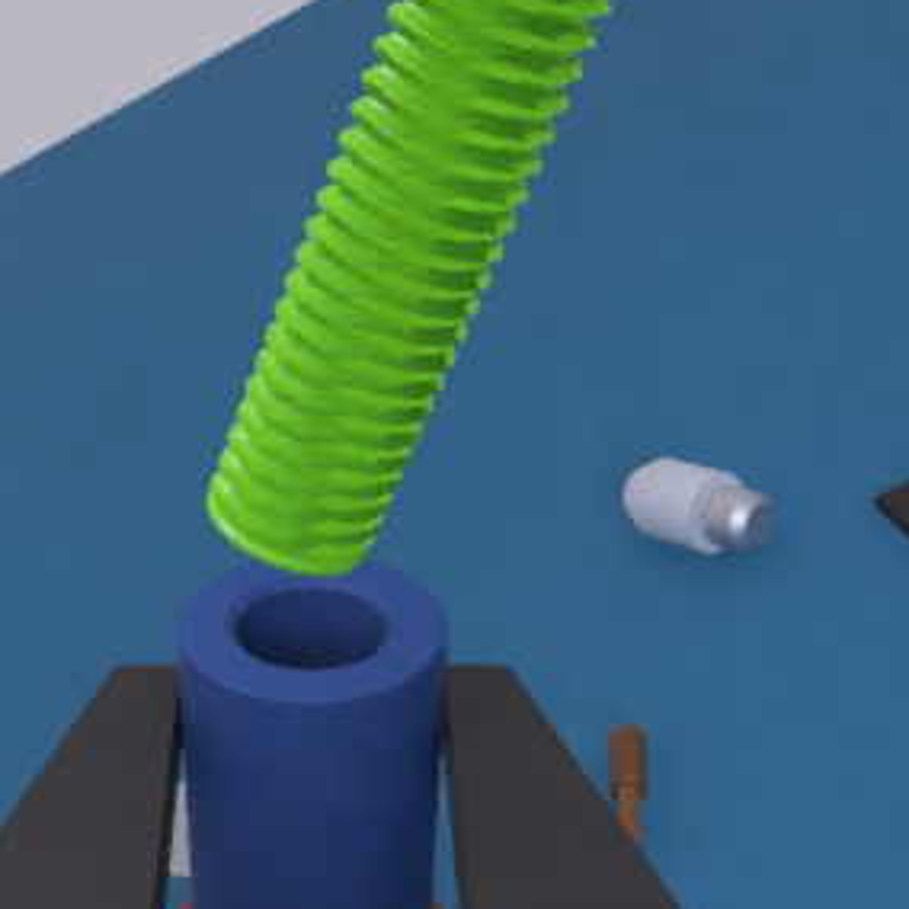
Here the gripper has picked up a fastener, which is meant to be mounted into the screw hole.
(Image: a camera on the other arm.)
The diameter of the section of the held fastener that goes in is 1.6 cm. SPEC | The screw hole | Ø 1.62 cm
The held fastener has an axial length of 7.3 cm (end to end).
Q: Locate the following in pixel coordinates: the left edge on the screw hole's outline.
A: [235, 621]

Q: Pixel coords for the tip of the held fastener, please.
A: [285, 528]

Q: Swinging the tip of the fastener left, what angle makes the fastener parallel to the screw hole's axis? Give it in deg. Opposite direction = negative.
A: -20

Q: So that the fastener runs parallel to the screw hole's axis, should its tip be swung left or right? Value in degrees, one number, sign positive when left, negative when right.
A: -20

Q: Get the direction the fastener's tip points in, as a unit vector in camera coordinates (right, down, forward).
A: [-0.34, 0.79, 0.51]

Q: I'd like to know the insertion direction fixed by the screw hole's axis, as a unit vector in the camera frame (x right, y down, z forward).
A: [0.00, 0.84, 0.54]

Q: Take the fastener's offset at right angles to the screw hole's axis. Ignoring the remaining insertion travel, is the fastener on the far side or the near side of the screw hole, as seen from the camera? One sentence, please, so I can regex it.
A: It is on the near side.

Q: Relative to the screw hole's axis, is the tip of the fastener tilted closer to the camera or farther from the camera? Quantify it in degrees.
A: 1° farther

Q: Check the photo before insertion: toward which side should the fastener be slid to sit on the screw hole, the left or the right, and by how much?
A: The right, 2.5 mm

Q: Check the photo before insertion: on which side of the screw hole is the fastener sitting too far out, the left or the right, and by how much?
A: The left, 2.5 mm

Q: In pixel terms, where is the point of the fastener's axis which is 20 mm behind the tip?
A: [363, 337]

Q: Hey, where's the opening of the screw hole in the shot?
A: [312, 620]

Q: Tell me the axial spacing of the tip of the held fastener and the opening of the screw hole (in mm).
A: 19.5

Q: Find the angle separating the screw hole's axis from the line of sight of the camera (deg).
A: 57

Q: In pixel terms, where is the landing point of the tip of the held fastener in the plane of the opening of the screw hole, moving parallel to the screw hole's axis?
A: [287, 702]
